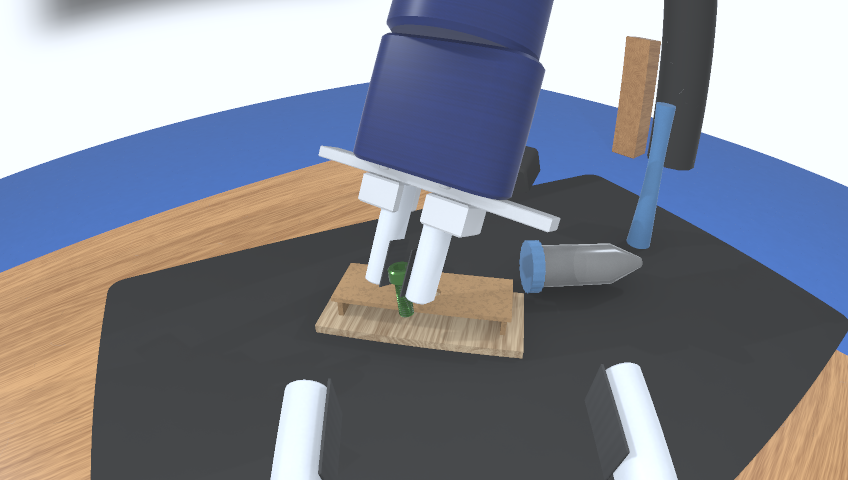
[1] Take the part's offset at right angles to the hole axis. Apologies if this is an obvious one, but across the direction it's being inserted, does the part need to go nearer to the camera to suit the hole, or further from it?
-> further
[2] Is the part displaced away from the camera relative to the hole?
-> No
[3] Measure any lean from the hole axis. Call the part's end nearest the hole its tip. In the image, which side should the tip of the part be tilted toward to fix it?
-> Left
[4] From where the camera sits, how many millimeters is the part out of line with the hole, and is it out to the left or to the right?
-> 14.2 mm, to the left
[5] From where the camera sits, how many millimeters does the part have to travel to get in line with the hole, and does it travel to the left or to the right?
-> 14.2 mm, to the right
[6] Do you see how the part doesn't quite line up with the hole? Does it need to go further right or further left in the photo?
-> It needs to go further right.
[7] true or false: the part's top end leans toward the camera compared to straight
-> false
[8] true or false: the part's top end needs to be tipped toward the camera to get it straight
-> true
